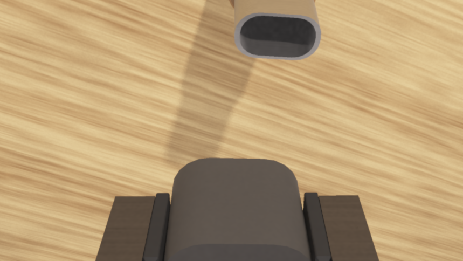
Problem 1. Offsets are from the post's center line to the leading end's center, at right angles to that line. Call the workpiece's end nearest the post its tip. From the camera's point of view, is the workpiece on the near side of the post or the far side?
The far side.
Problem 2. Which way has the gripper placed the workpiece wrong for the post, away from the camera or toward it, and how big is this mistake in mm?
Away from the camera, 7 mm.
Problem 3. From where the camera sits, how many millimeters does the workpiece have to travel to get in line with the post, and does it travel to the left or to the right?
11 mm, to the right
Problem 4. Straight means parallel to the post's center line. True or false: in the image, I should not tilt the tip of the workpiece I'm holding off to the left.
True
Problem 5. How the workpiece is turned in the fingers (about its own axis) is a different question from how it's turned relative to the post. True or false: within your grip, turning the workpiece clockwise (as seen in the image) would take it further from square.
True
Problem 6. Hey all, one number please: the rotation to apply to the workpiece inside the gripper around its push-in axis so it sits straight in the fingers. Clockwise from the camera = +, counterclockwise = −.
-3°
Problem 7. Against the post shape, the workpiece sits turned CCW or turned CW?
CCW
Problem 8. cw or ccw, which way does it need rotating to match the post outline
cw
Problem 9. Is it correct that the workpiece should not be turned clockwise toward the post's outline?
No
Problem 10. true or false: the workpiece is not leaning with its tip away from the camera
false
